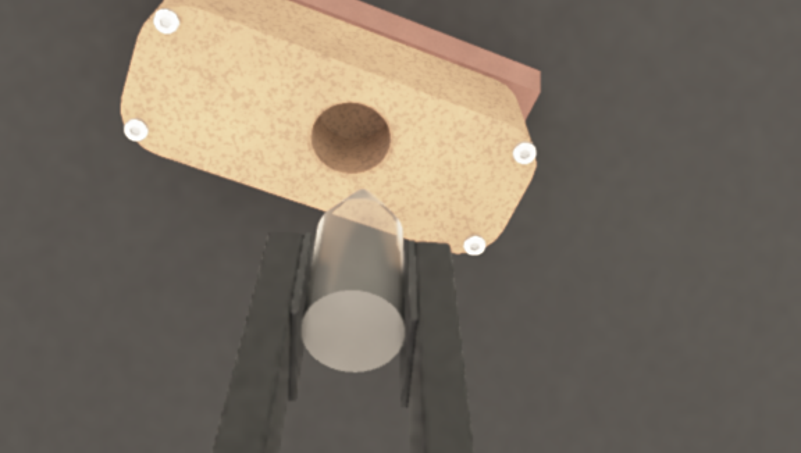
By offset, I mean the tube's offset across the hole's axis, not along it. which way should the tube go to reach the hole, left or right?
left

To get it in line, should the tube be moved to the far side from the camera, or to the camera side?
To the camera side, 2 mm.
